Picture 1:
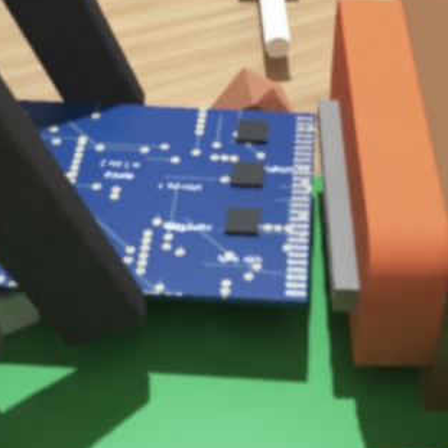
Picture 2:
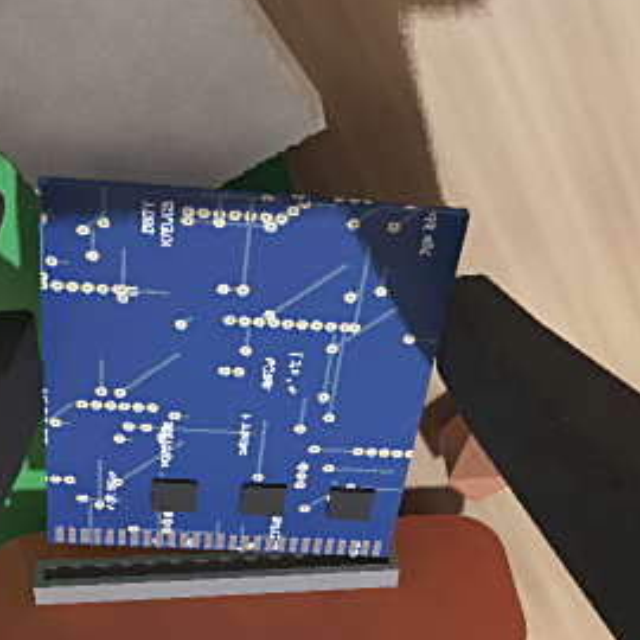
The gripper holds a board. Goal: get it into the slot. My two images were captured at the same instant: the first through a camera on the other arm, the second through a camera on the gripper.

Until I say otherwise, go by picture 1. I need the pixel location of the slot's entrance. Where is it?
(324, 195)
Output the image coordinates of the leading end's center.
(311, 202)
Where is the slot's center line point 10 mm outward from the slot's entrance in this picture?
(274, 195)
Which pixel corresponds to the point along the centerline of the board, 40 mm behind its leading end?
(114, 192)
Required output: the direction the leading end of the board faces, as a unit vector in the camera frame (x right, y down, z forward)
[1.00, 0.05, -0.04]
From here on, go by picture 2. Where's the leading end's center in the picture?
(220, 546)
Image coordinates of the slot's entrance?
(218, 565)
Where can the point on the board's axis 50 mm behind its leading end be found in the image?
(245, 312)
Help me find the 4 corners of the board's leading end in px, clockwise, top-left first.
(54, 535), (381, 549), (382, 557), (53, 543)
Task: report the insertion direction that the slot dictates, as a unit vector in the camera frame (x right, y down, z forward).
[-0.05, 0.79, 0.61]
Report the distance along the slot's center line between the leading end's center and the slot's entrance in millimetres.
3 mm
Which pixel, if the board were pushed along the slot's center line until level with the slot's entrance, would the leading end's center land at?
(220, 556)
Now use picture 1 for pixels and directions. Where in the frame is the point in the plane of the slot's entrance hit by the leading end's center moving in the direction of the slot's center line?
(324, 202)
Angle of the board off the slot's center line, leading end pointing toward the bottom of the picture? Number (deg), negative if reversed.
2
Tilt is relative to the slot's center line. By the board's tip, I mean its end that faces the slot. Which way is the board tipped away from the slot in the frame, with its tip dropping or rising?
dropping
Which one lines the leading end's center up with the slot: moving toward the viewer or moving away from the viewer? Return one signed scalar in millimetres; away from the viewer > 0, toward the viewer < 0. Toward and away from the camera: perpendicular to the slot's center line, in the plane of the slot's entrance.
-1
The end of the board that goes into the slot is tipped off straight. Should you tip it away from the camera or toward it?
away
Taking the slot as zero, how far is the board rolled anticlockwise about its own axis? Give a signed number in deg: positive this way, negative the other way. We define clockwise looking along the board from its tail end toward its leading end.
-3
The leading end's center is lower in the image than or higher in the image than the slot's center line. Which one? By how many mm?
lower, 1 mm
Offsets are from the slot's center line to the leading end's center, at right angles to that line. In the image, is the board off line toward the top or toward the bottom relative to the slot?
Toward the bottom
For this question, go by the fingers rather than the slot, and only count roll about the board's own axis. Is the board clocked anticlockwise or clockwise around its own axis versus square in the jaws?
clockwise
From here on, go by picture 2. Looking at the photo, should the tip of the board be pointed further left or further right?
It should be pointed further right.
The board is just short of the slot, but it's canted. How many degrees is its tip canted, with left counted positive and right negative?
+4°
